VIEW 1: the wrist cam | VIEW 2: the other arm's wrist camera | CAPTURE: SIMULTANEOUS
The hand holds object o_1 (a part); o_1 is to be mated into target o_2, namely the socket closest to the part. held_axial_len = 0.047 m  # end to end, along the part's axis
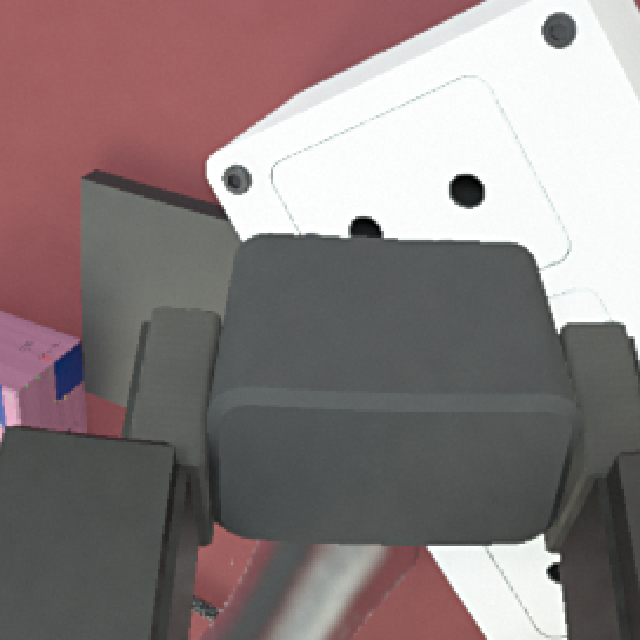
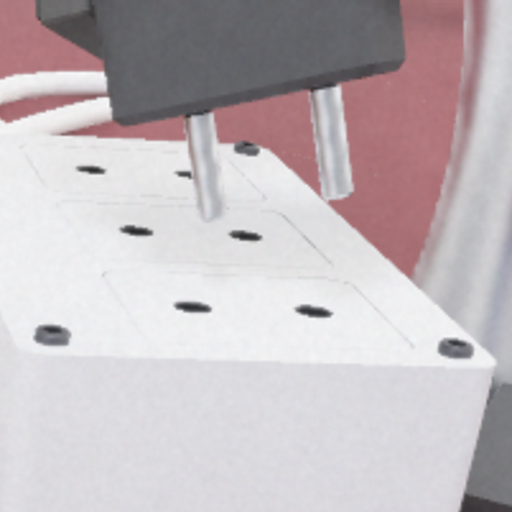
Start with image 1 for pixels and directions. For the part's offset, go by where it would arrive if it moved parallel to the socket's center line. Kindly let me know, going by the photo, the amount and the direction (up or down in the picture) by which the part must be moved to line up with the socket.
Down, 1 mm

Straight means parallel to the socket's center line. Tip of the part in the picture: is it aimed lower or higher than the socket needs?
higher

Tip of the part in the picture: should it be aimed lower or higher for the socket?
lower

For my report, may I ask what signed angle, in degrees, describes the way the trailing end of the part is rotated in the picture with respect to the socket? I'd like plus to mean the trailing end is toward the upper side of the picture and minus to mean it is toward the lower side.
-8°

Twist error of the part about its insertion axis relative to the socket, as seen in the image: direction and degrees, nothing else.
clockwise 35°

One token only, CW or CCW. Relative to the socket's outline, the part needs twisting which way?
CCW

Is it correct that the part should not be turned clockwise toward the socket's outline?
Yes

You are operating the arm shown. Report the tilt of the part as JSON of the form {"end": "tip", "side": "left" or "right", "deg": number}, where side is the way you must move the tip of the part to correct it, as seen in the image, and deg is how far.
{"end": "tip", "side": "right", "deg": 20}

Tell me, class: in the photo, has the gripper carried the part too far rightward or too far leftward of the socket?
It has carried it too far leftward.
